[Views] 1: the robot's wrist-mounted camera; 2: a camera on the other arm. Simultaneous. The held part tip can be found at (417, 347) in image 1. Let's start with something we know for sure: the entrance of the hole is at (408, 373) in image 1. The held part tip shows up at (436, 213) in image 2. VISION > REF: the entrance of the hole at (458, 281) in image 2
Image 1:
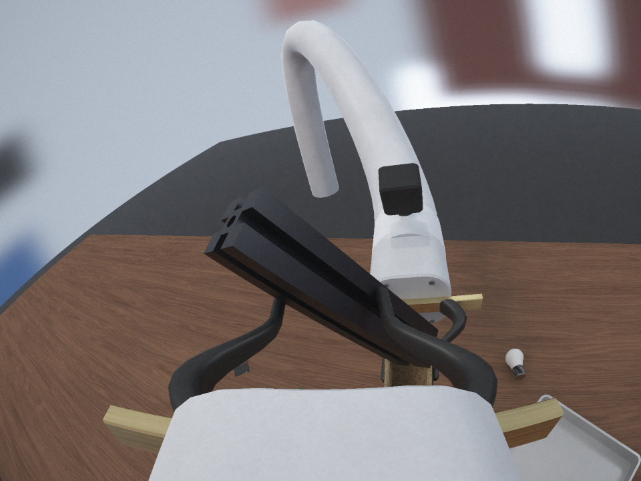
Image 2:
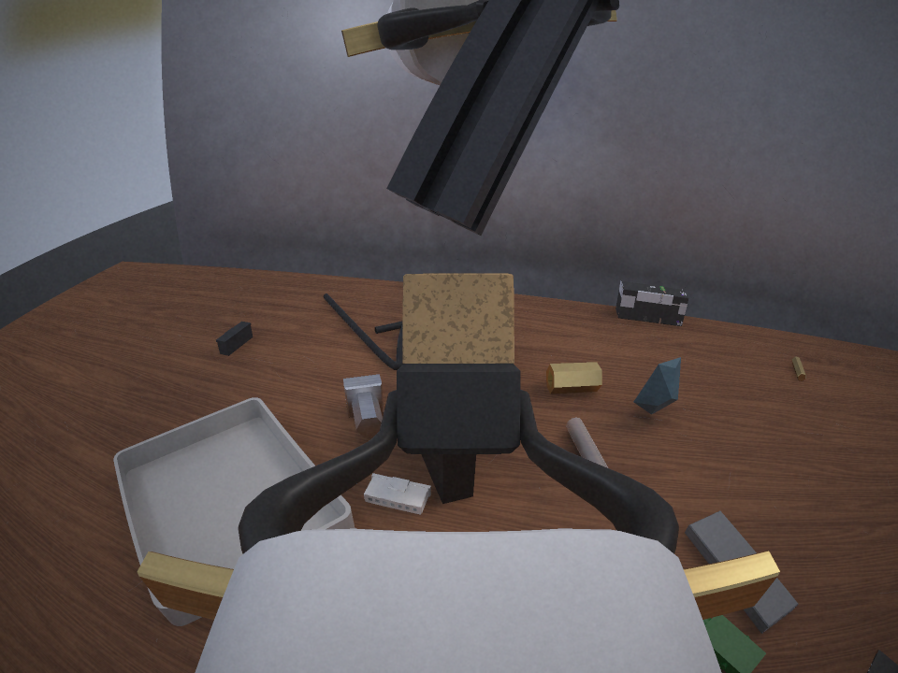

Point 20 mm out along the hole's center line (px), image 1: (406, 370)
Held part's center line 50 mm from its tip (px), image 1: (360, 310)
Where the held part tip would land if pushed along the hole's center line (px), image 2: (436, 273)
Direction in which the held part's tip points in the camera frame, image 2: [-0.44, 0.88, 0.18]
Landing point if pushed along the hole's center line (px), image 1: (417, 351)
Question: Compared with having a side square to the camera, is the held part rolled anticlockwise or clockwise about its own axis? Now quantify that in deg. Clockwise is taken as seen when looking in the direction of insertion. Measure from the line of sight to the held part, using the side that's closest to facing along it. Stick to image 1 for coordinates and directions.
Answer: Anticlockwise, 24 degrees
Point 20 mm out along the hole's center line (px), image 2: (458, 208)
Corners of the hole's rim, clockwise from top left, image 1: (389, 355), (427, 353), (427, 391), (388, 392)
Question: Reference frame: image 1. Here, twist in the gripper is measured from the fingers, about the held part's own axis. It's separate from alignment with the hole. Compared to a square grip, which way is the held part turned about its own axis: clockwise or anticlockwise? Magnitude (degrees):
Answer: Clockwise, 24 degrees
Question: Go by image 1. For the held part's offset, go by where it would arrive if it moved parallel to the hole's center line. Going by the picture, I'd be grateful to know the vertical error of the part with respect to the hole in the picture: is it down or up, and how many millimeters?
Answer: Up, 11.9 mm
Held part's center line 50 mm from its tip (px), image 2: (524, 44)
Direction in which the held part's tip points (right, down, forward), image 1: [0.66, 0.53, 0.54]
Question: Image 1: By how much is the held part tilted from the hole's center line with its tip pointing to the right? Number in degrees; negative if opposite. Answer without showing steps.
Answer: 25
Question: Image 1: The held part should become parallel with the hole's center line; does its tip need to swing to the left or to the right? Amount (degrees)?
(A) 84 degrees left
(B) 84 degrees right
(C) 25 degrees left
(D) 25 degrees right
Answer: C
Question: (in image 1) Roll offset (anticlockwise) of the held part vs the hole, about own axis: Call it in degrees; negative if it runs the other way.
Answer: -12
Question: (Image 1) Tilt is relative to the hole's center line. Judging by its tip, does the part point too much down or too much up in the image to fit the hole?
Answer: down
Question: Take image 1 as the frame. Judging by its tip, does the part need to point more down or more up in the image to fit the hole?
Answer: up
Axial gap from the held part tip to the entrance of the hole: 15.0 mm
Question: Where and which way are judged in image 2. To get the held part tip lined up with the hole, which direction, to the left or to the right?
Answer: Right
